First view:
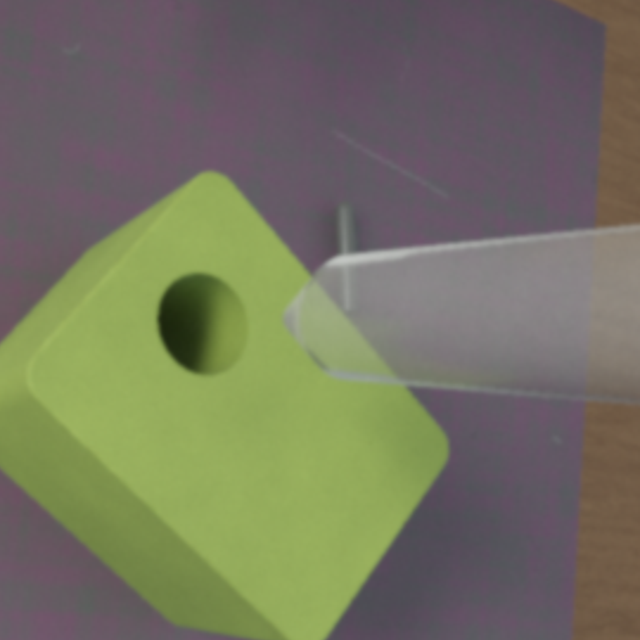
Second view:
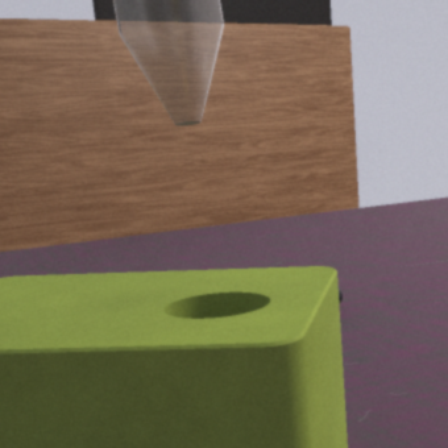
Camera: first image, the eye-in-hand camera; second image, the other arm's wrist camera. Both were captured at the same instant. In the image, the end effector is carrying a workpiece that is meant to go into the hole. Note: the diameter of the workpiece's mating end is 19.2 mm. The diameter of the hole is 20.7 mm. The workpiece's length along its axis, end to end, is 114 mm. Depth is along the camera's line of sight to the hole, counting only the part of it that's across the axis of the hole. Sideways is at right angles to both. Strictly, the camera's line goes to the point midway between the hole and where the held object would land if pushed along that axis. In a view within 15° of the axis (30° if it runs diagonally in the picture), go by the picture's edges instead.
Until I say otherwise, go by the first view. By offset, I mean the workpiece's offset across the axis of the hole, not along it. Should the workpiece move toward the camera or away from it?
away

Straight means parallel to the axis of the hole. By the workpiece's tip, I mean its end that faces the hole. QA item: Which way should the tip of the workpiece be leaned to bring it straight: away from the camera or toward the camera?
The tip should be leaned 4° toward the camera.

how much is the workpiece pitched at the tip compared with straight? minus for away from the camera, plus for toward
-4°

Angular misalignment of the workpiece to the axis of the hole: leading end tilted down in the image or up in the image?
Up

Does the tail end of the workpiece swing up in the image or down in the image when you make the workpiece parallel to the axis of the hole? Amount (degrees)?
Up, 9 degrees

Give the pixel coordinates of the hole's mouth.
(203, 324)

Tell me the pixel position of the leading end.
(295, 318)

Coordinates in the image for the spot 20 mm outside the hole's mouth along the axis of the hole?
(253, 304)

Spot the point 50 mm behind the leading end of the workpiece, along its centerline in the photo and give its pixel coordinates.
(496, 317)

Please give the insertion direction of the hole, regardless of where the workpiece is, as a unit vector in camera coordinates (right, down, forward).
[-0.50, 0.01, 0.87]

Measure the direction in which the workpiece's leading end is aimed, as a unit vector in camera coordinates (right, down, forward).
[-0.49, -0.17, 0.86]

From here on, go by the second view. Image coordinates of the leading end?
(188, 123)

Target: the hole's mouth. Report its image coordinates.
(217, 304)

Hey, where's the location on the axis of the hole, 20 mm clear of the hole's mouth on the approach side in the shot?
(207, 202)

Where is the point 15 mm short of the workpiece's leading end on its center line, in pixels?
(174, 42)

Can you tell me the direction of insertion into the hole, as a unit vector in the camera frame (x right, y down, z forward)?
[0.04, 0.97, 0.25]

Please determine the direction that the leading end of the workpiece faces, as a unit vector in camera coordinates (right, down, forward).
[0.15, 0.98, 0.11]

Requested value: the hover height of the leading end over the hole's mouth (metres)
0.0346 m

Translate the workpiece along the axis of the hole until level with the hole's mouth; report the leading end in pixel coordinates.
(206, 299)

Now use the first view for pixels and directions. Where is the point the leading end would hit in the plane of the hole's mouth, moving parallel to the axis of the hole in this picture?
(203, 350)
